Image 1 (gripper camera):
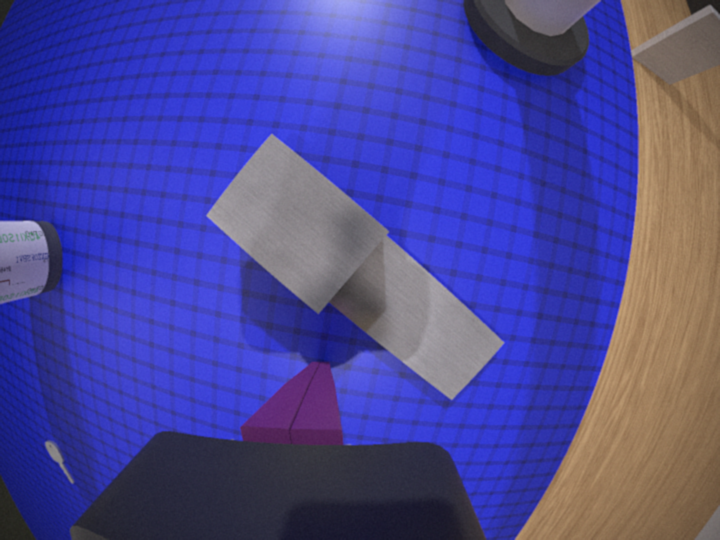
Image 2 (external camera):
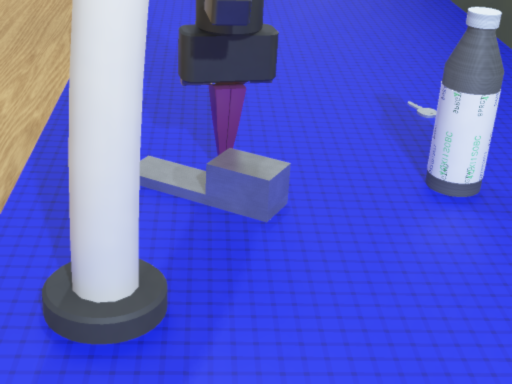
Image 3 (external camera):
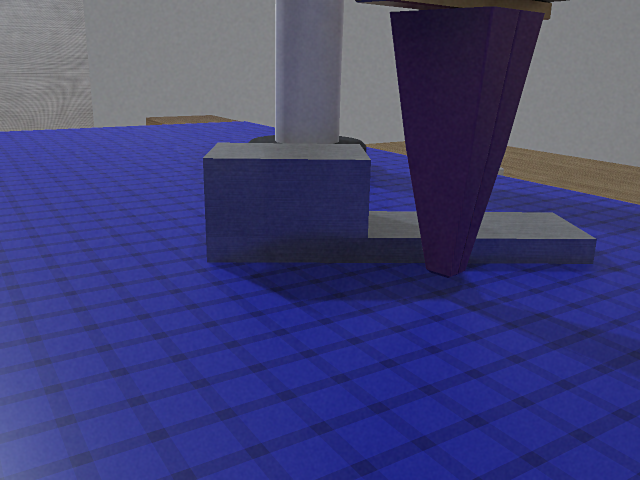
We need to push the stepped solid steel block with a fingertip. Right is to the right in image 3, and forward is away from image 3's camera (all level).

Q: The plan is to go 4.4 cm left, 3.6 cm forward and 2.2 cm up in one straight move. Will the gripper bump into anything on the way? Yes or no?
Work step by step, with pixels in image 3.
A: Path of the gripper's tip: [445, 273] to [321, 188]
Height above the table: 0.8 cm to 3.0 cm
After 3.7 cm, a finger hits the stepped solid steel block at [364, 159].
Answer: Yes
